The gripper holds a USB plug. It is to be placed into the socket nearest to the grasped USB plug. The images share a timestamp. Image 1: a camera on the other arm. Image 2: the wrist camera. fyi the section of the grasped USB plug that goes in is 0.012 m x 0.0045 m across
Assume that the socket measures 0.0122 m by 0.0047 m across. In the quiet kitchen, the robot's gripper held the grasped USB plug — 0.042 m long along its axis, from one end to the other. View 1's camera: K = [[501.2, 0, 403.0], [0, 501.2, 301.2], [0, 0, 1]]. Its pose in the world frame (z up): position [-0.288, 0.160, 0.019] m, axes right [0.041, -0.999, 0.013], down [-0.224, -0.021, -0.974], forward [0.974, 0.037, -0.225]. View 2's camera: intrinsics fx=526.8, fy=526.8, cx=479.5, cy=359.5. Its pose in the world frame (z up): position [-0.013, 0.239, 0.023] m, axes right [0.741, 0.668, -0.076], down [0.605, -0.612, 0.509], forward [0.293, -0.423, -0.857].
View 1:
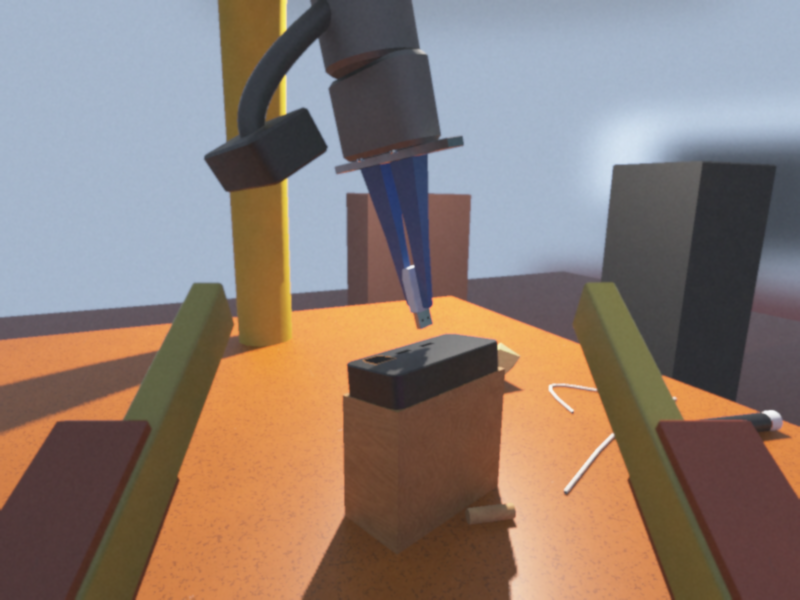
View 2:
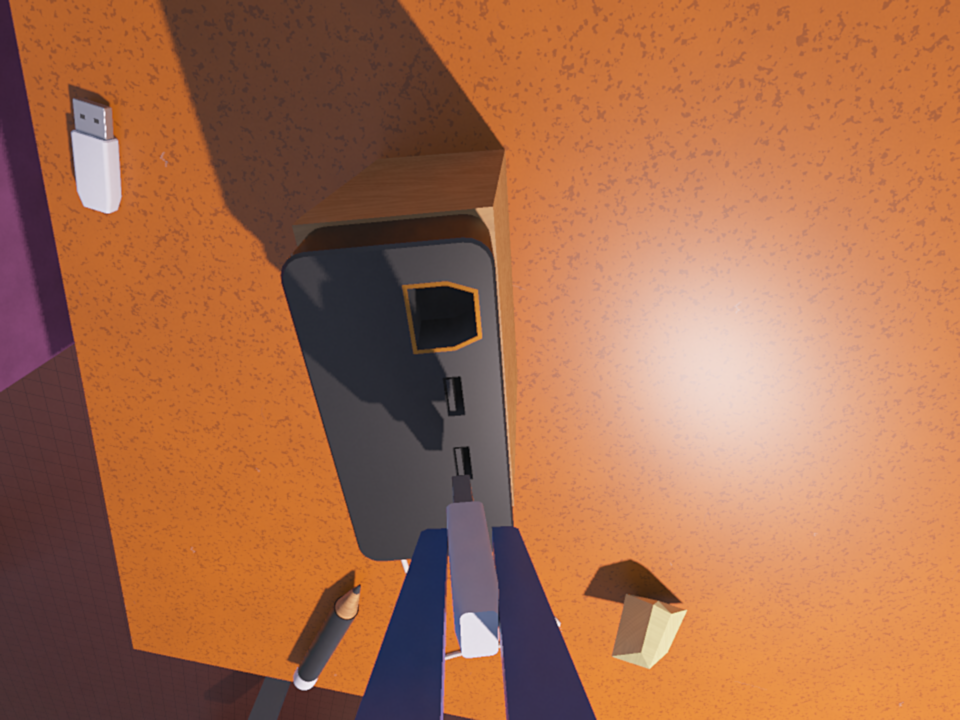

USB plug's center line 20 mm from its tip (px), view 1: (418, 299)
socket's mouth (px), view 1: (426, 344)
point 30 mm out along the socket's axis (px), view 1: (424, 302)
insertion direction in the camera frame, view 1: [0.06, 0.99, 0.15]
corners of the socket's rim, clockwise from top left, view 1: (418, 346), (430, 342), (435, 343), (423, 347)
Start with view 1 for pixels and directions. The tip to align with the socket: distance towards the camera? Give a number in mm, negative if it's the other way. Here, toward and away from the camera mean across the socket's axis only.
-1.0
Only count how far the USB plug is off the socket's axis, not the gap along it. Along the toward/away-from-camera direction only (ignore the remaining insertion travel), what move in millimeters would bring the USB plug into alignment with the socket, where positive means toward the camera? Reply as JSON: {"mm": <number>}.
{"mm": -1.0}
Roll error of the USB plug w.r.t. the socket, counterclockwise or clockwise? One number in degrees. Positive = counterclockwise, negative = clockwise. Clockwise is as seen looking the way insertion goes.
-4
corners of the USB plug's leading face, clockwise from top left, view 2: (451, 475), (469, 474), (470, 513), (453, 514)
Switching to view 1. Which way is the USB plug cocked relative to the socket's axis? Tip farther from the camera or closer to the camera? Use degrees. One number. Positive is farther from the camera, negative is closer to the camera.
2
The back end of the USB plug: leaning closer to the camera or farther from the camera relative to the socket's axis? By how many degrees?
2° closer
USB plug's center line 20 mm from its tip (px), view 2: (468, 549)
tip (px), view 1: (425, 326)
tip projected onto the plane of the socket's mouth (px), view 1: (426, 345)
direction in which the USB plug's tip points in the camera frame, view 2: [-0.11, -0.36, 0.92]
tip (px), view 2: (461, 494)
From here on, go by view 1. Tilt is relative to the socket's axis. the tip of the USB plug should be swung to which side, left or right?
left
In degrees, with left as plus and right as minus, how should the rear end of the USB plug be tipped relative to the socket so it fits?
-10°
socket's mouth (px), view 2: (463, 463)
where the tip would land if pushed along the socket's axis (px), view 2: (461, 461)
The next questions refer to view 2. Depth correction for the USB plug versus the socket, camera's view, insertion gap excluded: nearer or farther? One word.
farther
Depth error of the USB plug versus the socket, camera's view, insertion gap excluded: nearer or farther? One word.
nearer
